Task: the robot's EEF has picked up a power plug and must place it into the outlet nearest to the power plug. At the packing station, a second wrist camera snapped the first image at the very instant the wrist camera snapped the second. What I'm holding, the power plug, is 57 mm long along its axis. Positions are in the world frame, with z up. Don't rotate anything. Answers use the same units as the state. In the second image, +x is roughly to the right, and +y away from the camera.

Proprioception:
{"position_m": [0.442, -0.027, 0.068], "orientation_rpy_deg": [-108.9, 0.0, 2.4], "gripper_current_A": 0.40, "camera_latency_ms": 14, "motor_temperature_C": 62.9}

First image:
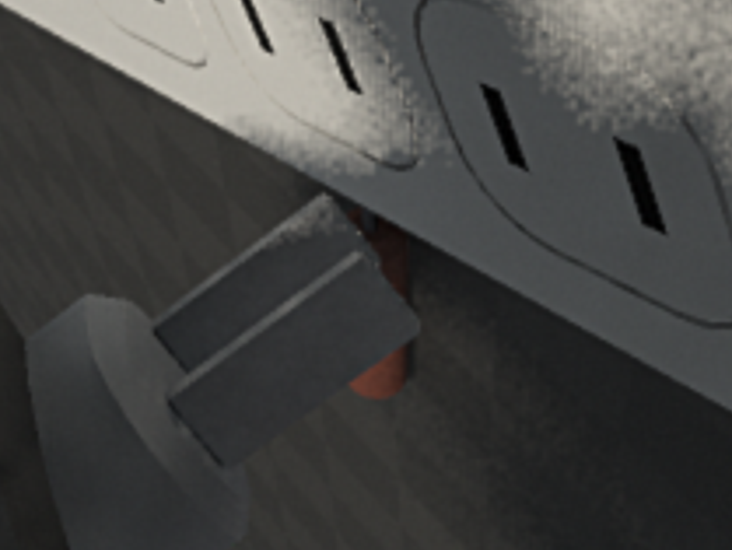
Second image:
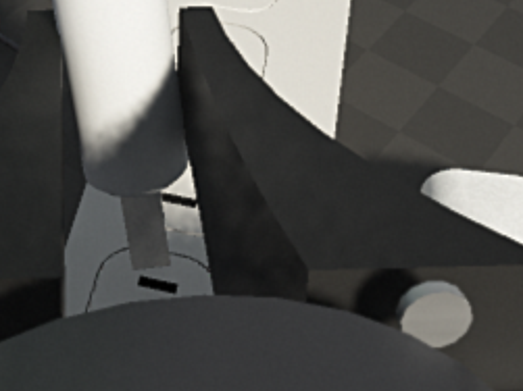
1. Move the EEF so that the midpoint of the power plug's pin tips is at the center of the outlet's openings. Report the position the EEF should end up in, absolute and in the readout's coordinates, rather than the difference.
[0.442, -0.033, 0.055]

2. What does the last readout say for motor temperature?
62.9 C
